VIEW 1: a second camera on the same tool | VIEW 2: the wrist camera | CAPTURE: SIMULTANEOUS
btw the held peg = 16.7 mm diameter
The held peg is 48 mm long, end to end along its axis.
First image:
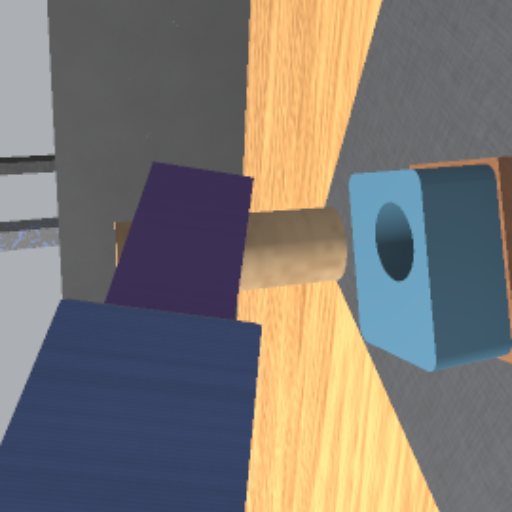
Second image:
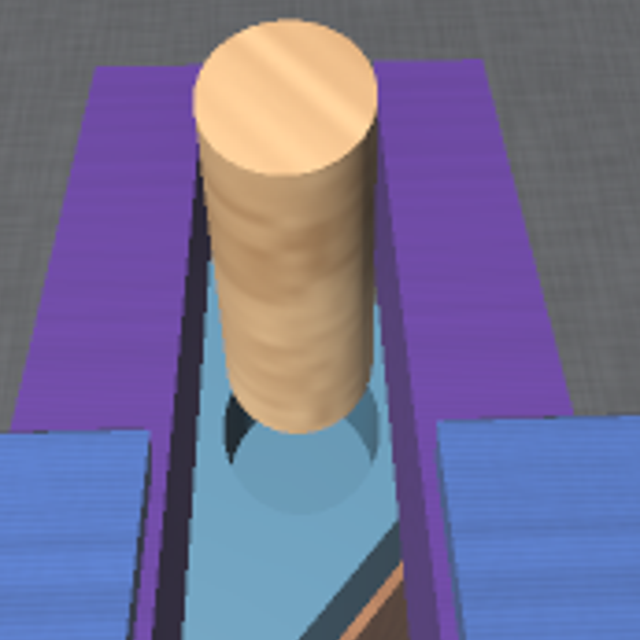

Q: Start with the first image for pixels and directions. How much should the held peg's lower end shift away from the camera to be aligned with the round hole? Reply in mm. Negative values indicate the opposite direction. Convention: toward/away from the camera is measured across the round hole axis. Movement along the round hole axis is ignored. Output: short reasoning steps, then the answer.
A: The first image: leading end at (333, 243), round hole at (393, 241)
The second image: leading end at (299, 355), round hole at (301, 425)
Let g be the gap along the axis, d the offset away from the first image's camera, and s the offset downward in the first image
s ≈ -1.3 mm
In the first image it looks 13.7 mm out along the axis: 0.88 g + 0.47 d = 13.7
In the second image it looks -0.2 mm across the axis (right is positive): -0.78 d - 0.63 s = -0.2
Solving: g = 14.9 mm, d = 1.3 mm
Answer: -1.3

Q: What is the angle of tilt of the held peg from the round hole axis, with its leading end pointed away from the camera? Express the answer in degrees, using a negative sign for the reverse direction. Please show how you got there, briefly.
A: If it were straight, the held peg would be seen about 67° from end-on
It's seen about 71° from end-on
Its rear end leans 71 - 67 = 4° further from the camera, so its leading end points nearer to the camera
Answer: -4

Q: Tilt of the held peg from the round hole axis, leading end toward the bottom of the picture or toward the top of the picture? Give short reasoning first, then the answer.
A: Leading end at (333, 243)
30 mm back along its center line: (202, 254)
If it were straight, that would be at (204, 258)
The difference has a component of 4.1 px toward the top of the picture
At about 4.75 px/mm, that's 4.1 / 4.75 = 0.9 mm
Its rear end leans asin(0.9 / 30) = 2° that way, so its leading end points toward the bottom of the picture
Answer: down
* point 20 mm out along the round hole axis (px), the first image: (315, 251)
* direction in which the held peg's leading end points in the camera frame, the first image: [0.94, -0.03, 0.33]
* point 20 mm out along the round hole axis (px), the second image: (301, 351)
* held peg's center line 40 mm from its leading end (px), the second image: (288, 143)
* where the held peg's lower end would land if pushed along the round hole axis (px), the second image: (299, 408)
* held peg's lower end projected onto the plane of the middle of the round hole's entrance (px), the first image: (390, 236)
